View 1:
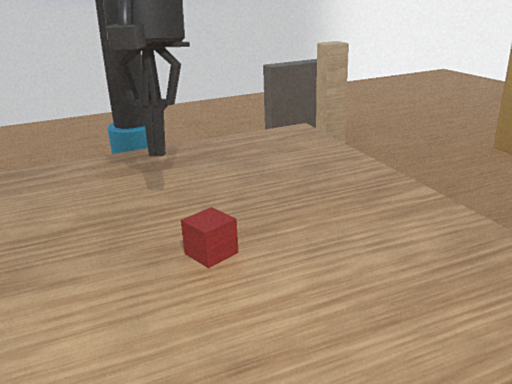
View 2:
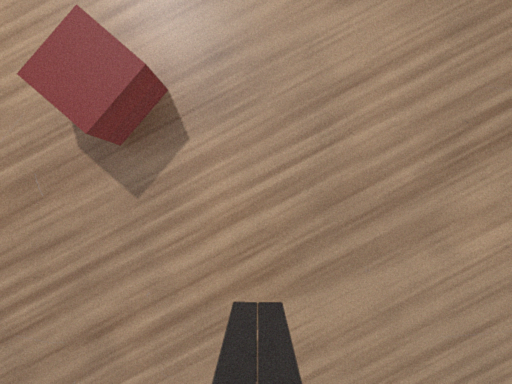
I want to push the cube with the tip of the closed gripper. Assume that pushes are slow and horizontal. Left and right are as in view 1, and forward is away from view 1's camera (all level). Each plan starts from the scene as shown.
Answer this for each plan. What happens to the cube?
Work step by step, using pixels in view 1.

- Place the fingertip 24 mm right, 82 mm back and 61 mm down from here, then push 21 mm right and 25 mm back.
Center of mass: [210, 236]
Path: [172, 233] to [188, 244]
Looking along the push, its line passes 19 mm right of the center of mass.
Pushing on the right turns it counterclockwise.
Answer: It slides, and turns counterclockwise by about 25° (seen from above).

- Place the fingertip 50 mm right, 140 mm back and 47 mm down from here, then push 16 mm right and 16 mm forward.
Center of mass: [210, 236]
Path: [188, 249] to [206, 240]
Looking along the push, its line passes 13 mm right of the center of mass.
Pushing on the right turns it counterclockwise.
Answer: It slides, and turns counterclockwise by about 25° (seen from above).

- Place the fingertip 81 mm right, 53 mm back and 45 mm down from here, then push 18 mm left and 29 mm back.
Center of mass: [210, 236]
Path: [225, 206] to [207, 219]
Looking along the push, its line passes 15 mm right of the center of mass.
Pushing on the right turns it counterclockwise.
Answer: It slides, and turns counterclockwise by about 15° (seen from above).

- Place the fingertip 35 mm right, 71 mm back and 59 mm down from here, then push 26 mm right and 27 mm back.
Center of mass: [210, 236]
Path: [184, 226] to [205, 238]
The line of the push goes through the center of mass.
That leaves almost no lever to turn it.
Answer: It slides along with almost no turn.

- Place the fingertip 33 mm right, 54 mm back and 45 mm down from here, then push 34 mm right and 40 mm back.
Center of mass: [210, 236]
Path: [182, 208] to [209, 223]
Looking along the push, its line passes 7 mm left of the center of mass.
Pushing on the left turns it clockwise.
Answer: It slides, and turns clockwise by about 25° (seen from above).

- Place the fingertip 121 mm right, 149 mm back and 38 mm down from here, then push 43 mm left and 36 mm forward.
Center of mass: [210, 236]
Path: [261, 243] to [218, 226]
Looking along the push, its line passes 1 mm right of the center of mass.
That leaves almost no lever to turn it.
Answer: It slides along with almost no turn.

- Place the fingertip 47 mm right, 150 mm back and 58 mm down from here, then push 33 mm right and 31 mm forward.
Center of mass: [210, 236]
Path: [184, 265] to [221, 246]
Looking along the push, its line passes 18 mm right of the center of mass.
Pushing on the right turns it counterclockwise.
Answer: It slides, and turns counterclockwise by about 45° (seen from above).

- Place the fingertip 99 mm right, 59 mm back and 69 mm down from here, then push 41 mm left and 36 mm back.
Center of mass: [210, 236]
Path: [242, 227] to [203, 244]
Looking along the push, its line passes 14 mm right of the center of mass.
Pushing on the right turns it counterclockwise.
Answer: It slides, and turns counterclockwise by about 45° (seen from above).
